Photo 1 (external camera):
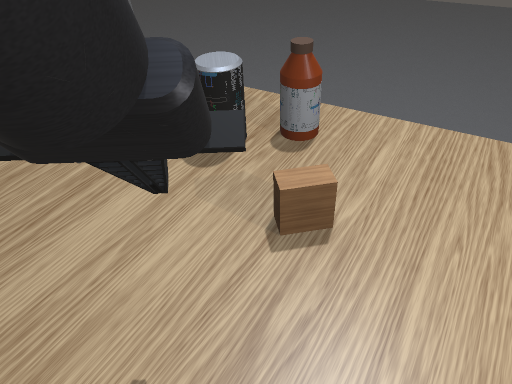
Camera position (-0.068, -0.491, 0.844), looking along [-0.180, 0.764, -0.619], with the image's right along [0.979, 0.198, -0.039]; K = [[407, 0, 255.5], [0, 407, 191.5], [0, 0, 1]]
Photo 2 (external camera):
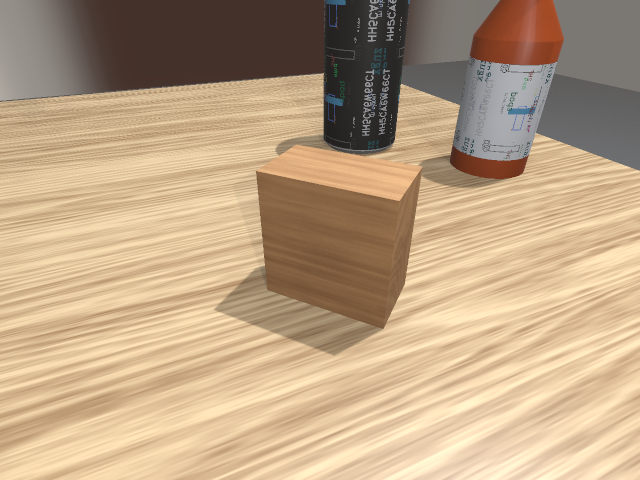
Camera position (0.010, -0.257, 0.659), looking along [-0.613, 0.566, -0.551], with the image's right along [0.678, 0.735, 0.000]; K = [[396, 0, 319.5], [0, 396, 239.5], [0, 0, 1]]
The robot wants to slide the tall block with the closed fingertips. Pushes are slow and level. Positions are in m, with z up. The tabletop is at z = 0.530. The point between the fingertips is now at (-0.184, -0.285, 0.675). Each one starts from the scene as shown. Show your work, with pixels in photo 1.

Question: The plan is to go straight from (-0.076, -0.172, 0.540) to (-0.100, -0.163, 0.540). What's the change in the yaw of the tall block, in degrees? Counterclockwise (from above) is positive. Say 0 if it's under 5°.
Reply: Center of mass: (303, 199)
Path: (318, 232) to (297, 223)
Looking along the push, its line passes 0.016 m left of the center of mass.
Pushing on the left turns it clockwise.
Answer: -17

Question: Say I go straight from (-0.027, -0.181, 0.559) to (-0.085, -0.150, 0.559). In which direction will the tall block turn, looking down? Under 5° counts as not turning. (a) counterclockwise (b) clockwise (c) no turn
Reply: Center of mass: (303, 199)
Path: (368, 229) to (313, 204)
Looking along the push, its line passes 0.003 m right of the center of mass.
The fingertip meets that side 40° from head-on, so it slides along it, and the force ends up right of the center of mass.
That turns it counterclockwise.
Answer: a
